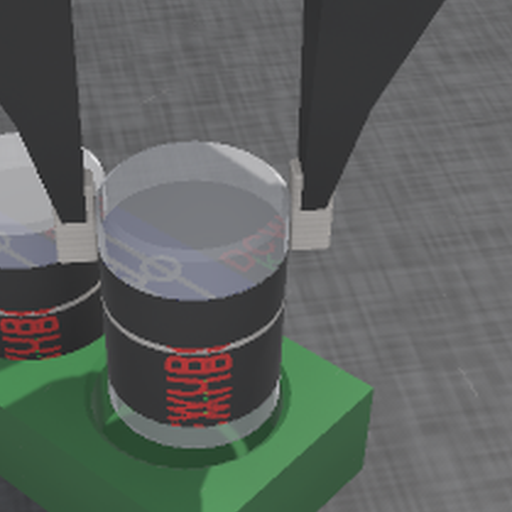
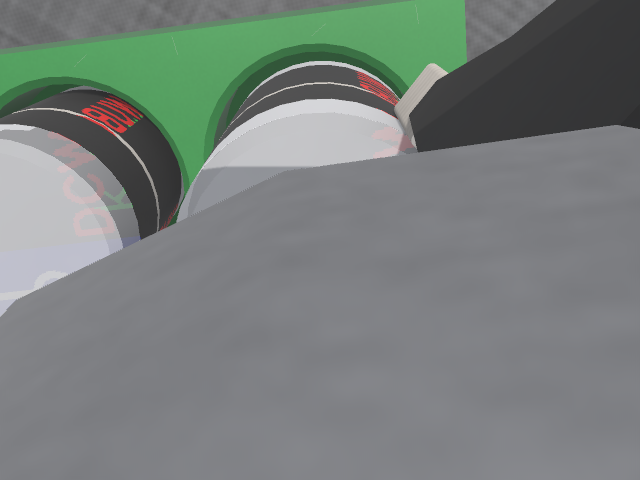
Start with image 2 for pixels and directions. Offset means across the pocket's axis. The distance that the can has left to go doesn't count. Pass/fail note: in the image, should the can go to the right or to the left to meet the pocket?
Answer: To the left
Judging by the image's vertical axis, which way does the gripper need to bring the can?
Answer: Down
